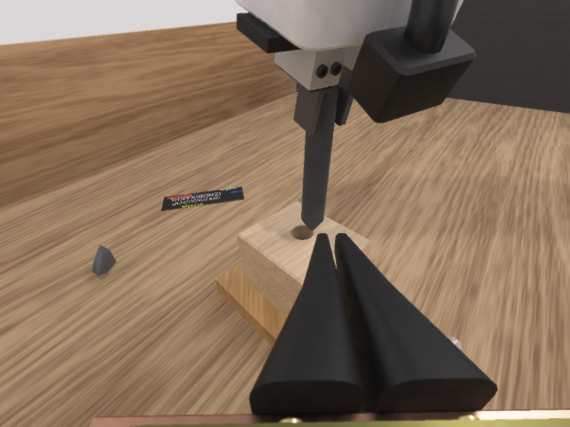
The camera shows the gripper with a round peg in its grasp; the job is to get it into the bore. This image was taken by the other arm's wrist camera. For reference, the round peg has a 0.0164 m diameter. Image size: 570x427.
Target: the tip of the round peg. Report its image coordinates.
(311, 228)
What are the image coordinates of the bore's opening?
(302, 231)
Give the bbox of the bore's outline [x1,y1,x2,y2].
[290, 225, 313, 239]
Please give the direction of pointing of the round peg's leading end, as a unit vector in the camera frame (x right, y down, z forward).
[-0.02, 0.80, 0.60]
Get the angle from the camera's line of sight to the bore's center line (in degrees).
51°
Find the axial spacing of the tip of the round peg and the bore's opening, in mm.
5.3 mm
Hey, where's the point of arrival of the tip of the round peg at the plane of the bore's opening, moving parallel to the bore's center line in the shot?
(311, 233)
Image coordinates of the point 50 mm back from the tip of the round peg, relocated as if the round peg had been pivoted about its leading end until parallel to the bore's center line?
(312, 167)
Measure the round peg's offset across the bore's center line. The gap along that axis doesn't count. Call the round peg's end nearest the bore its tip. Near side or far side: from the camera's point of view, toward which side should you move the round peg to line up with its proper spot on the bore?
Far side
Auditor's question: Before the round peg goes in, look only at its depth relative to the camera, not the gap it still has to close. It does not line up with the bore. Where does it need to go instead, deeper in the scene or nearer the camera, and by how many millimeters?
Deeper in the scene, 2.0 mm
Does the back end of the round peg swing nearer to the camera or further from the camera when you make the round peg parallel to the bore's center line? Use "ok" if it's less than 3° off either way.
ok
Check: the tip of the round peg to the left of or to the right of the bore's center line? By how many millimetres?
right, 6.9 mm
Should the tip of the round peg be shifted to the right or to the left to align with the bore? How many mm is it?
left, 6.9 mm
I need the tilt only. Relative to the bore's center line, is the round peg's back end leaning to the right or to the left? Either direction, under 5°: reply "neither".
neither
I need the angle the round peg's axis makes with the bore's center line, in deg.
3°
